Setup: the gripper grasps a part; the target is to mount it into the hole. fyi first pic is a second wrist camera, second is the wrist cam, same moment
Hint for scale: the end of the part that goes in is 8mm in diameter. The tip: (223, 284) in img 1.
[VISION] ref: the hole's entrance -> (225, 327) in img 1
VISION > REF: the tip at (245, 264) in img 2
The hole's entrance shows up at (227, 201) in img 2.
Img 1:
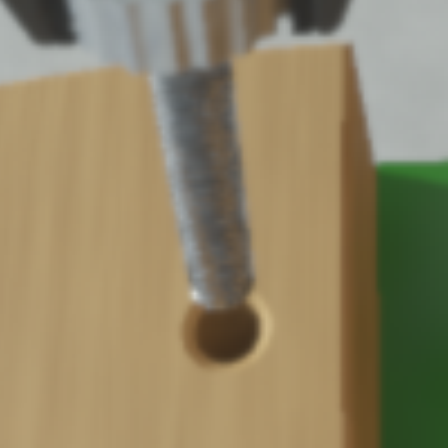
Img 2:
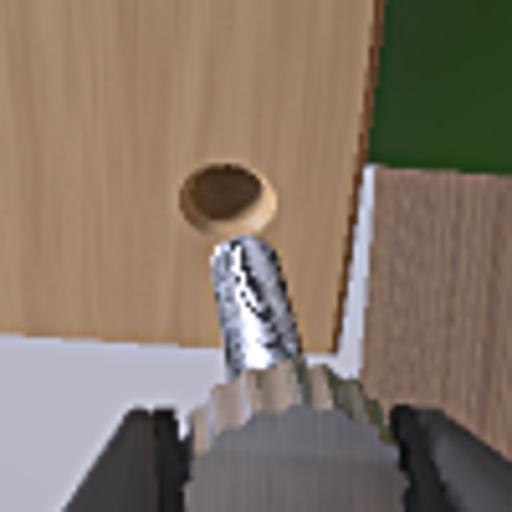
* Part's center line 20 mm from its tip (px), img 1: (205, 169)
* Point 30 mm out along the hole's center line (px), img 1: (162, 251)
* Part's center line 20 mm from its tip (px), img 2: (261, 343)
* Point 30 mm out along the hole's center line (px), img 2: (213, 379)
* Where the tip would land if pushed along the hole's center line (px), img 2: (249, 192)
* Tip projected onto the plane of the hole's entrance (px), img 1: (245, 314)
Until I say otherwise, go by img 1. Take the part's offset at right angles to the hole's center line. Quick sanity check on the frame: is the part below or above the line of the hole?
Above
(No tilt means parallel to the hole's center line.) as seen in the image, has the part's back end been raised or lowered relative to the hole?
it's been raised.
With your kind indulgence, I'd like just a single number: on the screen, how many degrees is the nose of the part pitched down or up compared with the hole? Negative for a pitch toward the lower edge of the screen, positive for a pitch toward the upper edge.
-19°
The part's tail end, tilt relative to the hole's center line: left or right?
Right
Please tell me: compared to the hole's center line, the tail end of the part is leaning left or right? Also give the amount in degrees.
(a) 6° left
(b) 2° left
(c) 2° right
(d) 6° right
d
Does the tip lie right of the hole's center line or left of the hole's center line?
Right
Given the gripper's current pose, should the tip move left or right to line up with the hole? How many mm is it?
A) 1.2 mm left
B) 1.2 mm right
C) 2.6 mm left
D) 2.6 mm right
C
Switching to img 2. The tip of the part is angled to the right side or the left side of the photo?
It is angled to the left side.
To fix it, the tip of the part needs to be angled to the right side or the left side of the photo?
It needs to be angled to the right side.
